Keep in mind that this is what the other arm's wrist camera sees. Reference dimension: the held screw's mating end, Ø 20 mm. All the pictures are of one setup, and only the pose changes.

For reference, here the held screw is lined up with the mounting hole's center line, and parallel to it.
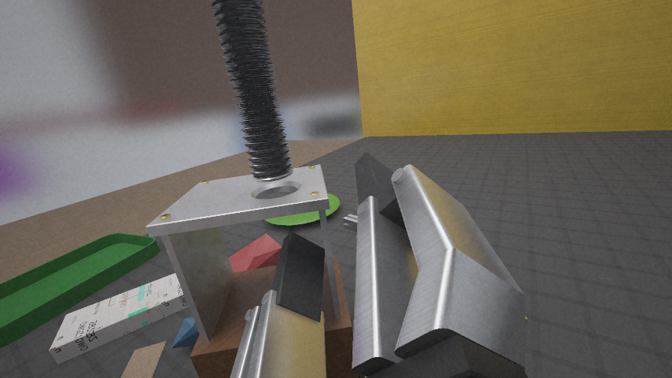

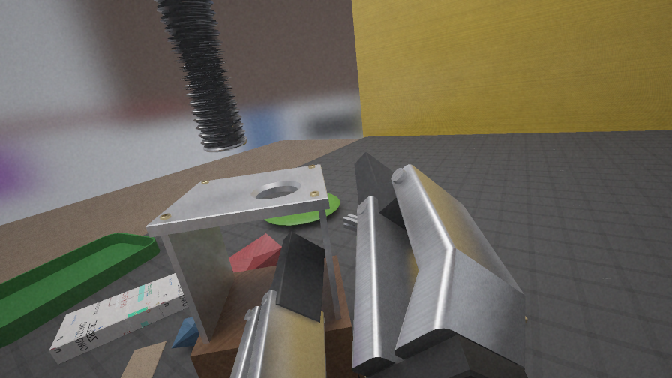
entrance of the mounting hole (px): (276, 189)
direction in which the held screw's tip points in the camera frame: [0.10, 0.89, 0.45]

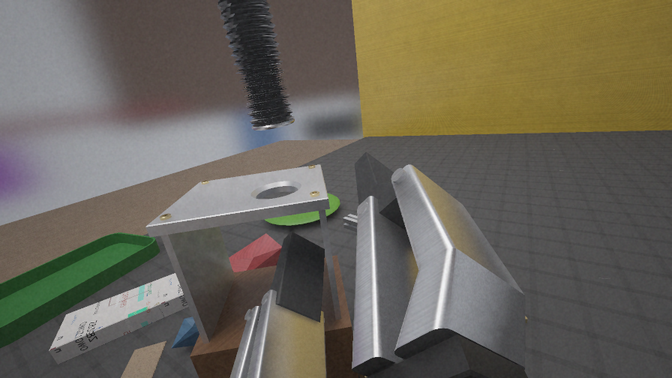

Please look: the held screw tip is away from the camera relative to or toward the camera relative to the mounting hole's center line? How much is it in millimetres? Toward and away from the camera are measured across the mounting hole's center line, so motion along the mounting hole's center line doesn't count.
toward, 1.4 mm

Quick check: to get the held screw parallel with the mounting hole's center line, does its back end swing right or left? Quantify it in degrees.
right, 3°
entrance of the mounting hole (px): (276, 189)
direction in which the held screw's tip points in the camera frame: [0.16, 0.91, 0.39]

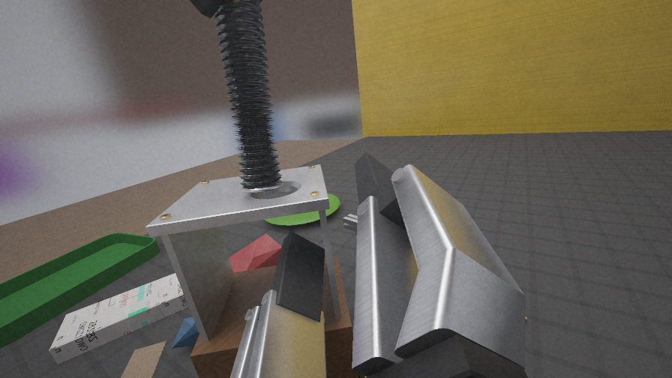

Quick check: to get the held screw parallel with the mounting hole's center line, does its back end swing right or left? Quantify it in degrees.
left, 5°
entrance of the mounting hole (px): (276, 189)
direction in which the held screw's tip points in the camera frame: [0.08, 0.97, 0.22]

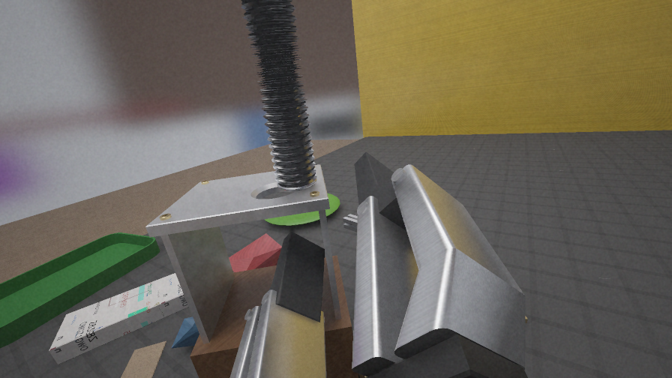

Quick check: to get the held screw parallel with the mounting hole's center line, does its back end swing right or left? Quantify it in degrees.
left, 1°
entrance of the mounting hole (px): (276, 189)
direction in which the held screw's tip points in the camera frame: [0.09, 0.90, 0.43]

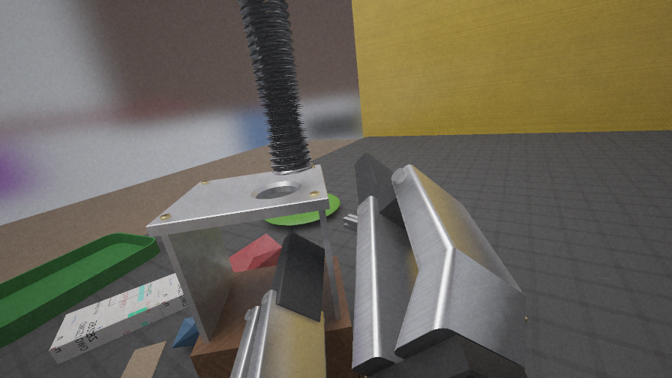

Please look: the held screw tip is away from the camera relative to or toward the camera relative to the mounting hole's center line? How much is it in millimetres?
toward, 2.8 mm

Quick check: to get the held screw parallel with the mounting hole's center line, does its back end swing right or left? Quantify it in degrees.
left, 1°
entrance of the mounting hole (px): (276, 189)
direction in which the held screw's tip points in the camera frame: [0.13, 0.95, 0.28]

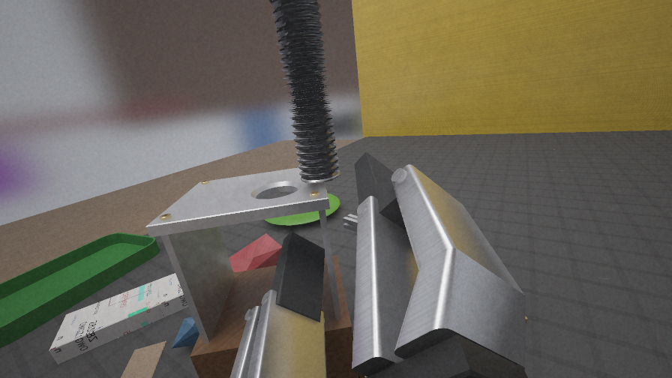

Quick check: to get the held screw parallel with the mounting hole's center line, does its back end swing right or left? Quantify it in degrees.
0°
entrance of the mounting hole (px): (276, 189)
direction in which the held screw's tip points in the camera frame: [0.12, 0.93, 0.35]

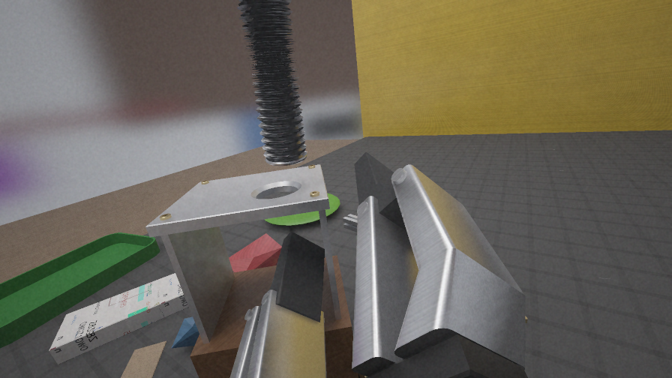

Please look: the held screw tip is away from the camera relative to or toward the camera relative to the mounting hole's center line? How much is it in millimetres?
toward, 2.0 mm

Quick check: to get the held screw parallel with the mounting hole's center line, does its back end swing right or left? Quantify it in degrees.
left, 2°
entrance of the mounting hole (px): (276, 189)
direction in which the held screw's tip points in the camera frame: [0.05, 0.89, 0.45]
